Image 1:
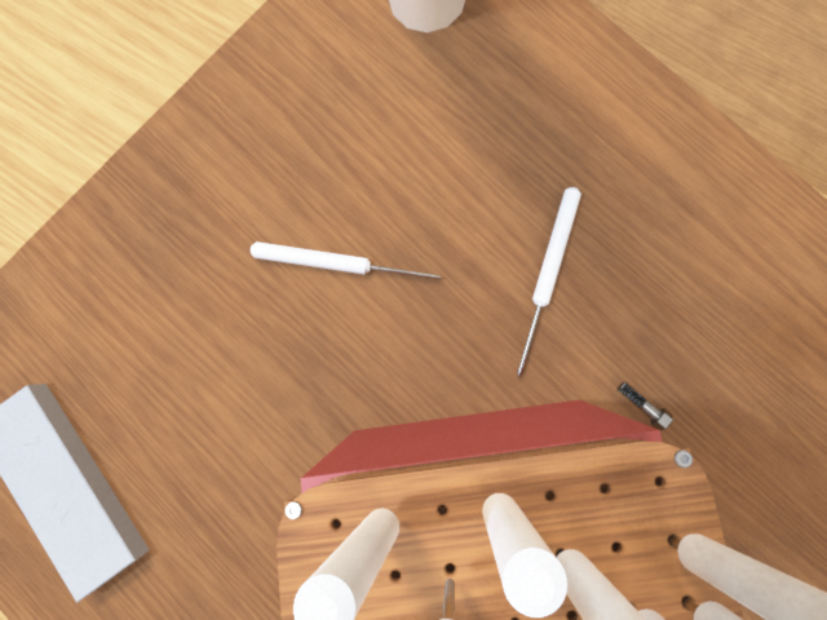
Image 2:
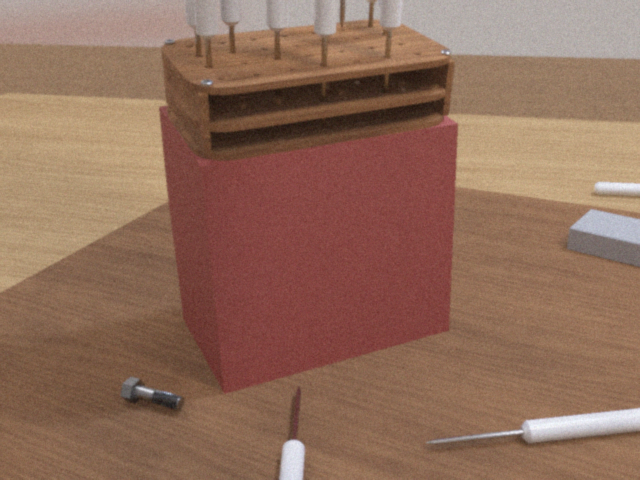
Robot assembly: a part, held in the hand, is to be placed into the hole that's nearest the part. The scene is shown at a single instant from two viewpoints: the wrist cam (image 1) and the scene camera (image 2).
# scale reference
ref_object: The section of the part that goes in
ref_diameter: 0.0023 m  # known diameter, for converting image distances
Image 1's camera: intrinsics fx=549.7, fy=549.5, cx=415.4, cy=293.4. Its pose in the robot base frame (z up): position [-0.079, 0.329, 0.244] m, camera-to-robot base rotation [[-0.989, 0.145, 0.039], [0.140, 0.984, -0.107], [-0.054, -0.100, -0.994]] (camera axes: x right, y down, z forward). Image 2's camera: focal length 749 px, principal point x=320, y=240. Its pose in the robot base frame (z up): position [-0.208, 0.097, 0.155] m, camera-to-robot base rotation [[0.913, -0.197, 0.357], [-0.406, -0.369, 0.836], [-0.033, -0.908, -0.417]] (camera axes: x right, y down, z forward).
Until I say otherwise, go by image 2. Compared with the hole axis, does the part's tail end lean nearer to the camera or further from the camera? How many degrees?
0 degrees
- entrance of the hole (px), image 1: x=450, y=569
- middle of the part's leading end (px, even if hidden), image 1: x=450, y=579
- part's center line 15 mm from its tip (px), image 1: x=449, y=599
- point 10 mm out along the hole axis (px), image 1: x=449, y=580
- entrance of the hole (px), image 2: x=341, y=51
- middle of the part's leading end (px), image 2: x=341, y=27
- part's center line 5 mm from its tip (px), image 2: x=342, y=15
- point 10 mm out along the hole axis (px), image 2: x=342, y=27
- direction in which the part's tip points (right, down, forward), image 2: [-0.02, 0.85, 0.52]
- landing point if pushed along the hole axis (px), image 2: x=341, y=51
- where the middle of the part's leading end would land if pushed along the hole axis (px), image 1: x=450, y=568
